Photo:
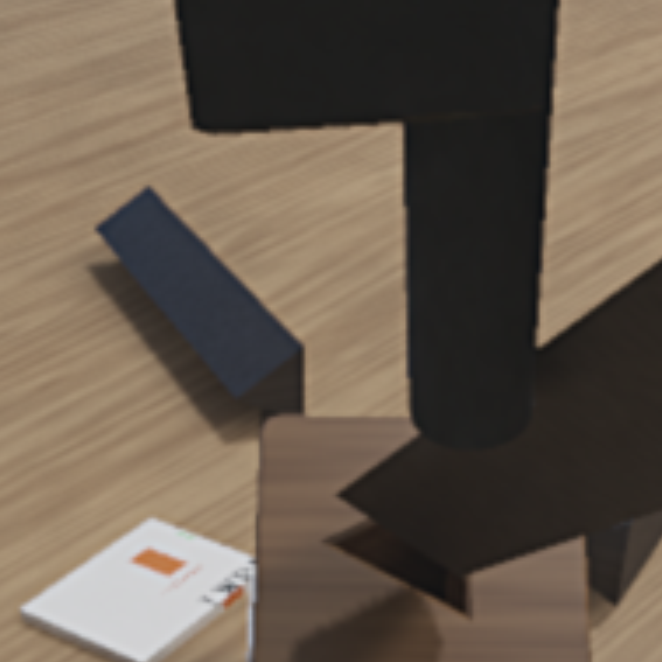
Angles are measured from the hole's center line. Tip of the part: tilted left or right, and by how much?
Left by 14°

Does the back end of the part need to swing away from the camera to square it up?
Yes

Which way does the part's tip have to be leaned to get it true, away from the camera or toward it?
Toward

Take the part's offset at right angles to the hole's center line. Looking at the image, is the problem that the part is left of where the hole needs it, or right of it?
It's left of it.

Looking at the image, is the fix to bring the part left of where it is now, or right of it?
The fix is to bring it right.

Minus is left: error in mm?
-1 mm
